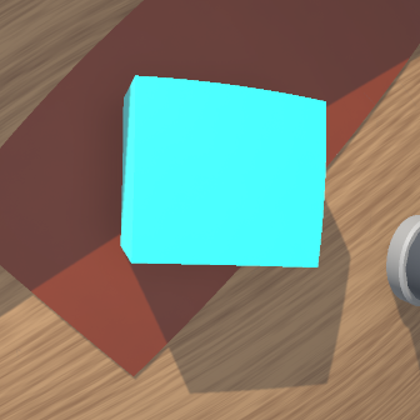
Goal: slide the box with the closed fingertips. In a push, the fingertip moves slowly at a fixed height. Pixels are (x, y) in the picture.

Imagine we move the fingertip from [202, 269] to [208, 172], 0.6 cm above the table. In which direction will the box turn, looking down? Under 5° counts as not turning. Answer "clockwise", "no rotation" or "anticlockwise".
no rotation
